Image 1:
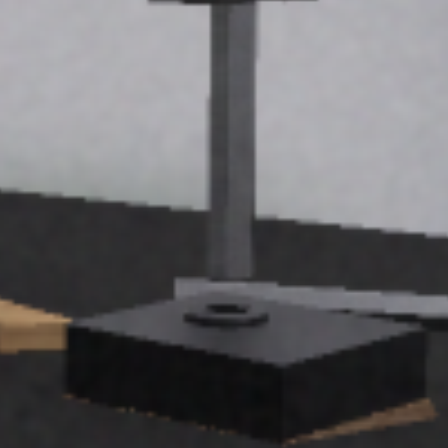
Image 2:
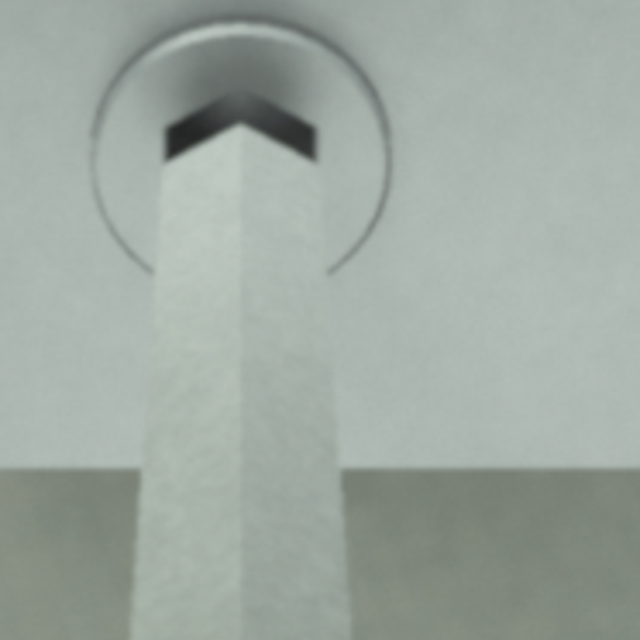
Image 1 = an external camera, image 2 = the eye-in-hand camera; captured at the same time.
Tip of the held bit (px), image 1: (230, 278)
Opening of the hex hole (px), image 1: (226, 309)
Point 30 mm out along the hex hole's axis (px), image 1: (228, 154)
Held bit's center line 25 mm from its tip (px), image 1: (232, 148)
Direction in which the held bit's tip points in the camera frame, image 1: [-0.02, 0.97, 0.24]
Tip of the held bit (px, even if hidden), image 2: (240, 201)
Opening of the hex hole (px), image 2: (240, 168)
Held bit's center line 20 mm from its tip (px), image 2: (240, 390)
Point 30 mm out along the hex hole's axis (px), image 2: (241, 451)
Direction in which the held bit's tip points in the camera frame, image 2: [0.00, -0.40, 0.92]
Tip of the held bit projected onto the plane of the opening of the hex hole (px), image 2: (240, 153)
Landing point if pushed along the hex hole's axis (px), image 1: (230, 309)
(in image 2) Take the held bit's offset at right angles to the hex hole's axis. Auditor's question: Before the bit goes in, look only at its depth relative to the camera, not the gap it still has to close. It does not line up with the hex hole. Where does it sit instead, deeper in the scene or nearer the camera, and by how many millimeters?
Nearer the camera, 1 mm
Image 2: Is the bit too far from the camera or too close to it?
Too close to the camera, by 1 mm.
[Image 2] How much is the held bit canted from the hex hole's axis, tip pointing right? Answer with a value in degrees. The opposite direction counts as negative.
0
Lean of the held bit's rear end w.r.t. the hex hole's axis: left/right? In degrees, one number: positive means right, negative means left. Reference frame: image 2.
0
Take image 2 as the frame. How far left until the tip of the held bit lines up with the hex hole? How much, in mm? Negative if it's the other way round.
0
